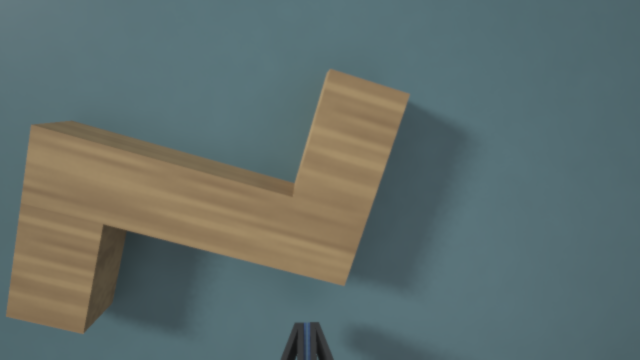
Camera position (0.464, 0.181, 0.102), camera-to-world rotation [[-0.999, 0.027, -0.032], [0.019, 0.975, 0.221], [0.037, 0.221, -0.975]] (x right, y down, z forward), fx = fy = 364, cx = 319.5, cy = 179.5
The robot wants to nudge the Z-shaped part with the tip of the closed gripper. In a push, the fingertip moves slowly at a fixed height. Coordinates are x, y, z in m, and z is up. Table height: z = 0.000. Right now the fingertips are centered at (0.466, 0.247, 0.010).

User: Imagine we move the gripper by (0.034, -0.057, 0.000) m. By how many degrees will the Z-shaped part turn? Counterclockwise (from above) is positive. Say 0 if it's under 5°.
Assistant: 16
